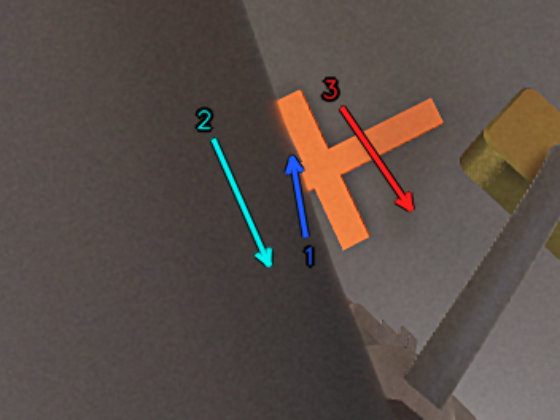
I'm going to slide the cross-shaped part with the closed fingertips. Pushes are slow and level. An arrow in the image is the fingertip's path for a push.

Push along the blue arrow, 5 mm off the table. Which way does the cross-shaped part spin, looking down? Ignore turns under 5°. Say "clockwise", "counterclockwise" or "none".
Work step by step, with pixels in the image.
The push goes from (305, 235) to (292, 158).
In the image, it goes mostly up.
The center of mass is at (322, 168).
The push's line passes left of the center of mass.
Pushing up, left of the center of mass, turns it clockwise.
Answer: clockwise
